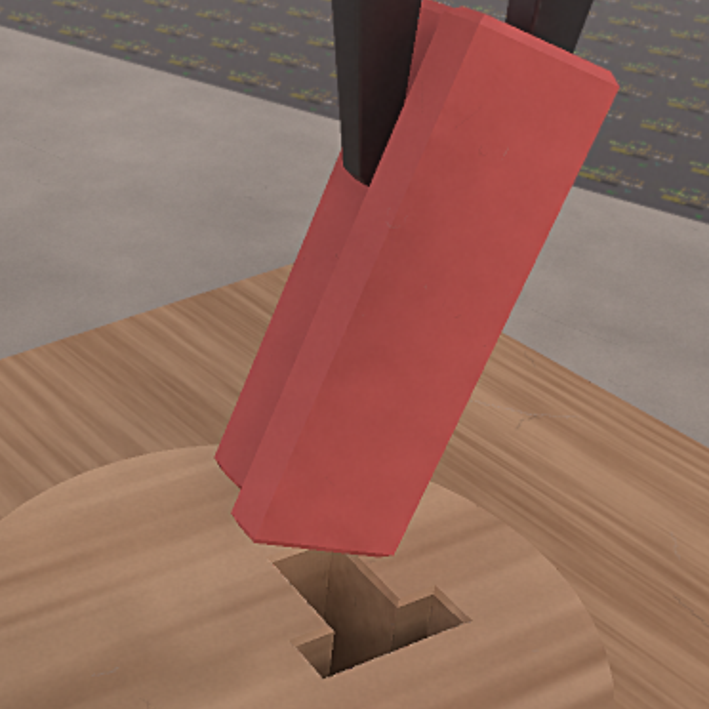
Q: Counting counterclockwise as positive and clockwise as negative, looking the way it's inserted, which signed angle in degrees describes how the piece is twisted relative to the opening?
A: -4°
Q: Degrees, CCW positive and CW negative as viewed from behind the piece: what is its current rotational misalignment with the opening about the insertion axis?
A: -4°
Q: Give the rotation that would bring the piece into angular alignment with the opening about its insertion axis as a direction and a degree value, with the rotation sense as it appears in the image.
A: anticlockwise 4 deg
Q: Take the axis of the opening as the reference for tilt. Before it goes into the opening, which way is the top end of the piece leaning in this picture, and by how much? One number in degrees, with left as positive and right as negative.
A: -17°
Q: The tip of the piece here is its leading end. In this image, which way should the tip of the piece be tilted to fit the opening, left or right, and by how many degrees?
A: Right, 17 degrees
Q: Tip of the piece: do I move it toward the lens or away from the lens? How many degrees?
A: Away from the lens, 17°
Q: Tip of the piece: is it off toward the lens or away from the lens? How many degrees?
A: Toward the lens, 17°
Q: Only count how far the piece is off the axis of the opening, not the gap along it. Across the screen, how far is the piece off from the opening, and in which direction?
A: 10.6 mm to the left
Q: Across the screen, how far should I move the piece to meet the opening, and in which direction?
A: 10.6 mm to the right
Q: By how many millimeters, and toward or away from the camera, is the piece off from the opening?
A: 2.3 mm toward the camera.
